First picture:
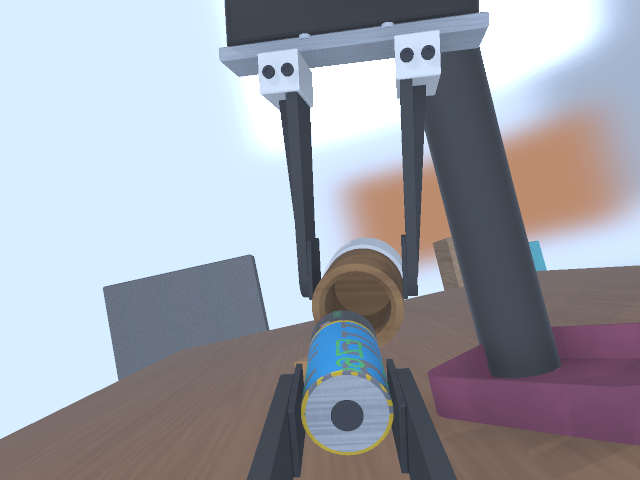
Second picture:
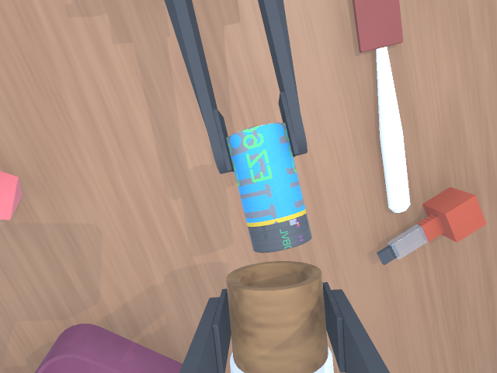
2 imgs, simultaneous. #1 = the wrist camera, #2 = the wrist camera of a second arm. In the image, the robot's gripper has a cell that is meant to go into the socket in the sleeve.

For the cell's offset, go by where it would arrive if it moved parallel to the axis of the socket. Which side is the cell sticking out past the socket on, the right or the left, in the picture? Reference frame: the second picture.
right
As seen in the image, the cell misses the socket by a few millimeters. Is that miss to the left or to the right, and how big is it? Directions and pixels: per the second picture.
To the right, 4.8 mm
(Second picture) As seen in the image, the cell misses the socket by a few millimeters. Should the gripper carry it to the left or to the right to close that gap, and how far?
To the left, 4.8 mm
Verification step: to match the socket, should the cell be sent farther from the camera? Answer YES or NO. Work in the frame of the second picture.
NO
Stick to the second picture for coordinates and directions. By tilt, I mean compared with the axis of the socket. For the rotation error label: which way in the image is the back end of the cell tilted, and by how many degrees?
Left, 9°
